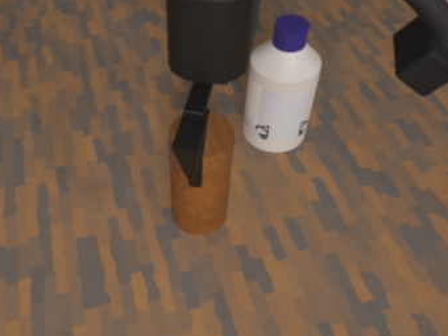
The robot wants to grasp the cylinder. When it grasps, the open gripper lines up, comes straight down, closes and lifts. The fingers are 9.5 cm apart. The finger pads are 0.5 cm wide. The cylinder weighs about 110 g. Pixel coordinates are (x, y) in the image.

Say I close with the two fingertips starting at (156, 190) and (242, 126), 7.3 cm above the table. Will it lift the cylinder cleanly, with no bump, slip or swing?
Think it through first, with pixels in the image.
Way in: clear.
The fingers overlap it by 2.7 cm from their tips.
Width at the pads: 4.7 cm
Once gripped, the pads press on it head-on.
Weight: about 110 g
Center of mass: (200, 176), 0.1 cm horizontally from the middle of where it's gripped
The pads can hold that.
Answer: Yes.
